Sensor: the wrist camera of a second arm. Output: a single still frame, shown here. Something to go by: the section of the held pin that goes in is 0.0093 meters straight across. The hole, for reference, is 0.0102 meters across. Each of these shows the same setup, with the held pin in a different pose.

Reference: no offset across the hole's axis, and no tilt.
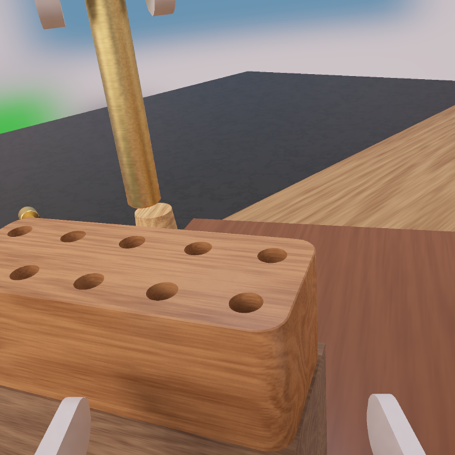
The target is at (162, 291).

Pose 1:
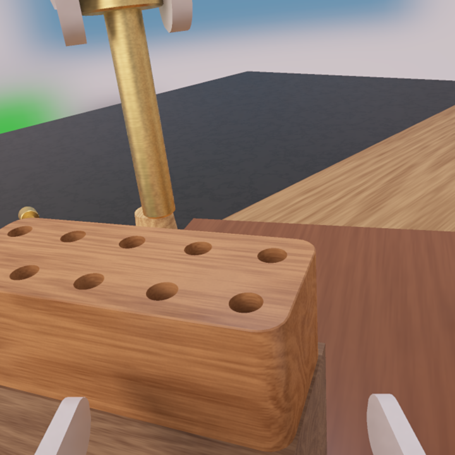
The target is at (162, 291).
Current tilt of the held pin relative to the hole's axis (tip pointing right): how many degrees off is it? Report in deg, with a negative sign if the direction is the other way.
0

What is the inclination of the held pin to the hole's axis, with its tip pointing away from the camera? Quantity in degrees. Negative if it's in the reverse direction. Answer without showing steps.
-3

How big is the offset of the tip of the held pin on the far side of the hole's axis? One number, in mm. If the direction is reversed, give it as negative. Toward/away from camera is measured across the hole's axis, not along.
0.2
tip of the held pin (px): (159, 213)

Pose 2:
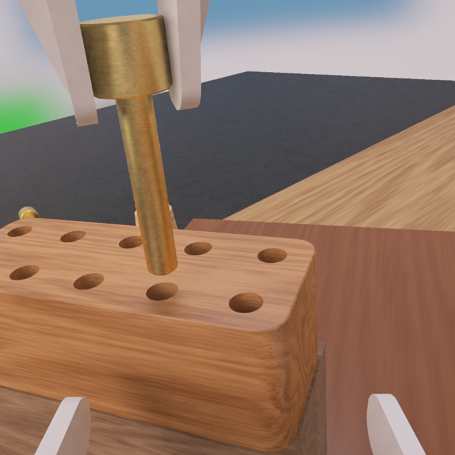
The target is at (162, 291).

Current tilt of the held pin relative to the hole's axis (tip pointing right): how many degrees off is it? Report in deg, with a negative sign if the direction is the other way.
-1

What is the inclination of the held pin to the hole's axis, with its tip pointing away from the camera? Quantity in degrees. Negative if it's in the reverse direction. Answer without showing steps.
2

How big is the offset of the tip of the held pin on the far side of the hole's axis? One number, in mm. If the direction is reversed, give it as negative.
0.3
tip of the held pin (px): (163, 268)

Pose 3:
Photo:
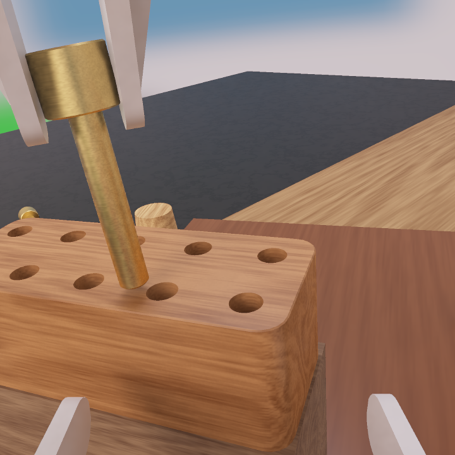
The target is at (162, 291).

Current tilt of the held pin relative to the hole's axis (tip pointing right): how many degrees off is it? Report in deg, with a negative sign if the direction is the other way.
4

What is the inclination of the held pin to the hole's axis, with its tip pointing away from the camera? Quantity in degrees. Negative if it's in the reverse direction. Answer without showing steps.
-4

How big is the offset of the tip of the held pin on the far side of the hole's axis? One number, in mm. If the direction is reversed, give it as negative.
3.5
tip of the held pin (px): (135, 282)

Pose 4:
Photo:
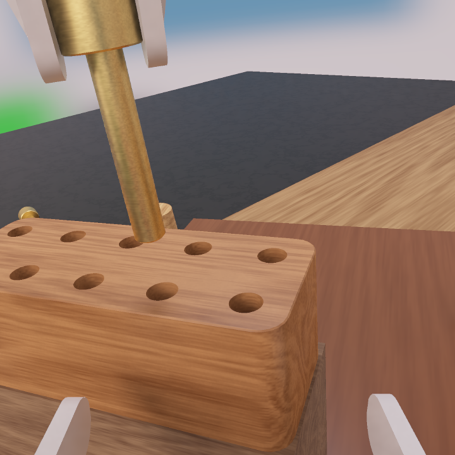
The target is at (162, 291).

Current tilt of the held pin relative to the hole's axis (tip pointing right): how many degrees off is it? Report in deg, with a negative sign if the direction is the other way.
3

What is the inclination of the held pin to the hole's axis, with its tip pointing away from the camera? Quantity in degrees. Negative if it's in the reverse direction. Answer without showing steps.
0

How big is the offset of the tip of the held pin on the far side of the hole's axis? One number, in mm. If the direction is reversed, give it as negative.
2.7
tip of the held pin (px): (150, 236)

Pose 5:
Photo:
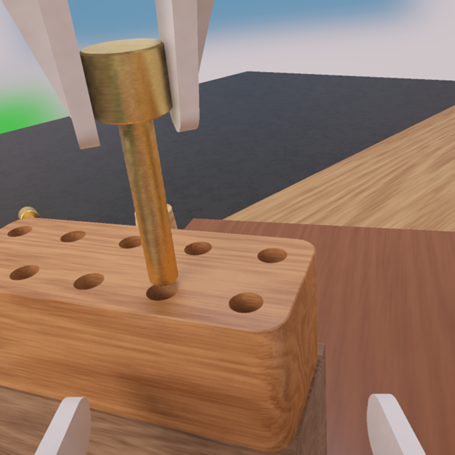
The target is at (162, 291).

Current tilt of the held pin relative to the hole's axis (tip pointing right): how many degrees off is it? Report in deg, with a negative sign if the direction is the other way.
0

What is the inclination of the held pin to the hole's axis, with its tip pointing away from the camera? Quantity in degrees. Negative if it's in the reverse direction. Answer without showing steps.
4

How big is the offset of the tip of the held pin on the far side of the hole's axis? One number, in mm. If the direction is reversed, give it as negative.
3.9
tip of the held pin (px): (164, 278)

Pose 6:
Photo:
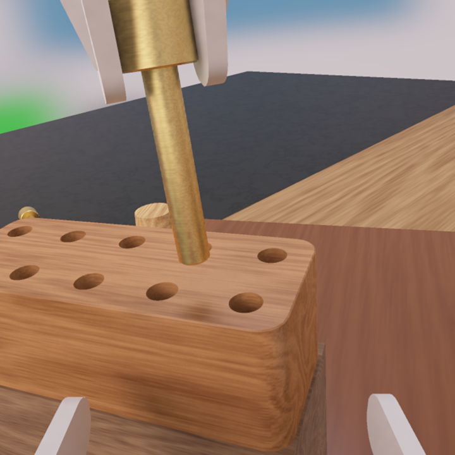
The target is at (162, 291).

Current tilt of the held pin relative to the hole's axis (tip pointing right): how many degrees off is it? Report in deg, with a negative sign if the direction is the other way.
1

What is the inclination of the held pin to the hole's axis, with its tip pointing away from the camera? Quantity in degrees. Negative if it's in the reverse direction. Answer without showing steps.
-6

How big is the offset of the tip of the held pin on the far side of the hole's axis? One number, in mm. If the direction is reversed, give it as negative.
-5.7
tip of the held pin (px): (194, 259)

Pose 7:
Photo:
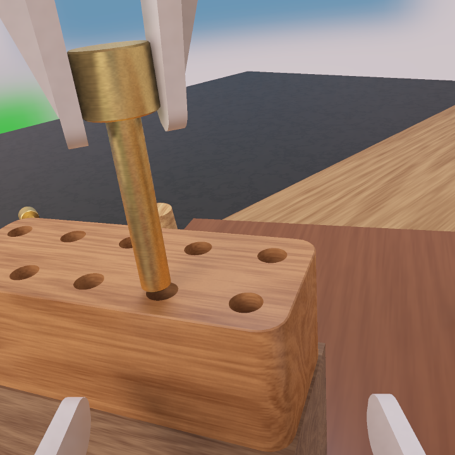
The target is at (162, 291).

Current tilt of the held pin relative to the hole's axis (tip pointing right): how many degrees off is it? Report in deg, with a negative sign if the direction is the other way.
0

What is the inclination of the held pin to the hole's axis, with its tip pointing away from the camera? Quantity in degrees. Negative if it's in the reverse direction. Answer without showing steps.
0

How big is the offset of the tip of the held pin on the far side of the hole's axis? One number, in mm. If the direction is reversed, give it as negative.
0.7
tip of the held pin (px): (156, 285)
